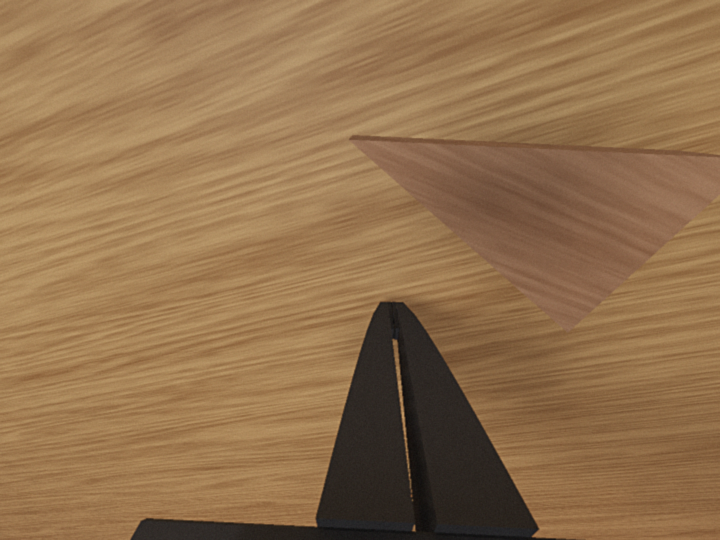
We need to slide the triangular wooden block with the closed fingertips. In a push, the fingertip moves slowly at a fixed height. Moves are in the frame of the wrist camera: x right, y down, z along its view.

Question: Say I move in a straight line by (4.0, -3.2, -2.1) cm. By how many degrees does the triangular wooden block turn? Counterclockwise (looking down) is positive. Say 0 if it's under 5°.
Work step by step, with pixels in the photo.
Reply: The push goes from (391, 306) to (513, 222).
In the photo, it goes mostly right.
The center of mass is at (539, 216). Projected to the push's height, it's at (532, 212).
The push's line passes through the center of mass.
Pushing right, through the center of mass, slides it with almost no turn.
Answer: 0
